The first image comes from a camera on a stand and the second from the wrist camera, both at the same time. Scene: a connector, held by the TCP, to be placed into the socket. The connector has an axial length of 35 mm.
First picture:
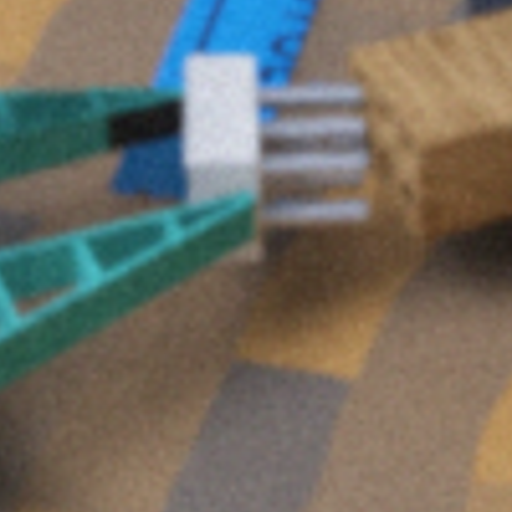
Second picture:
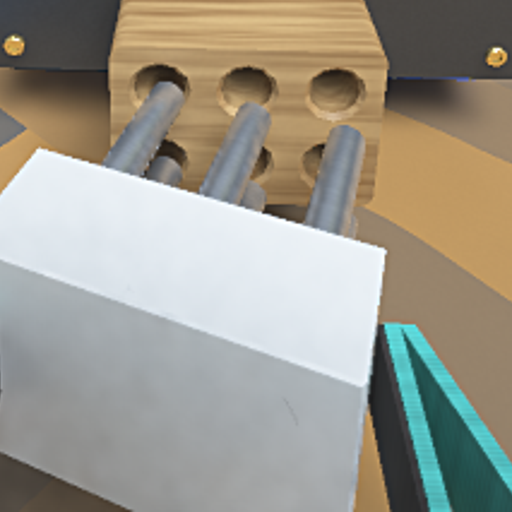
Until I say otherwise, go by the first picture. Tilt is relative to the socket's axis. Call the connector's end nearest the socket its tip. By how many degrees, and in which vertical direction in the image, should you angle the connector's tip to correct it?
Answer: 13° up
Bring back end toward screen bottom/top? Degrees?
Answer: Toward screen bottom, 13°
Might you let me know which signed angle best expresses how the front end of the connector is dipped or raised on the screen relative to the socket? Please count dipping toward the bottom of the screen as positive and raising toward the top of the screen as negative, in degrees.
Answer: +13°
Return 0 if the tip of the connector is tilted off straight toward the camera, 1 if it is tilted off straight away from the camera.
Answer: 0
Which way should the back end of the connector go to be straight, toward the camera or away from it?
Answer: Toward the camera, by 15°.
